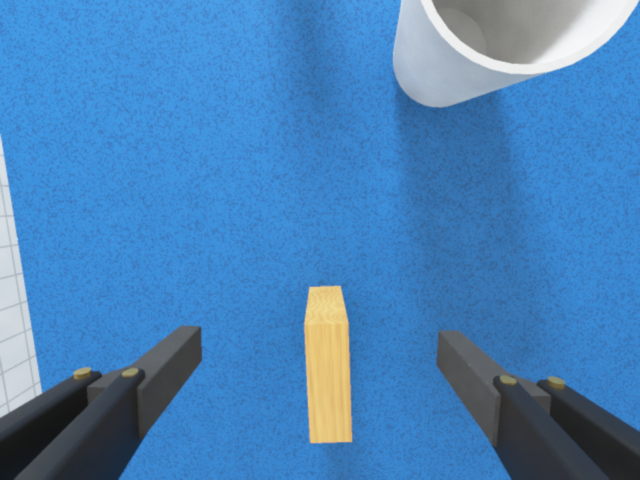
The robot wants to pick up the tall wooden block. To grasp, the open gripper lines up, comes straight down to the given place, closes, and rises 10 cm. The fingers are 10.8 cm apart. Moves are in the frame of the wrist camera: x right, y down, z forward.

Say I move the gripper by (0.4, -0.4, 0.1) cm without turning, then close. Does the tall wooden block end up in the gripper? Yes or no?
Yes
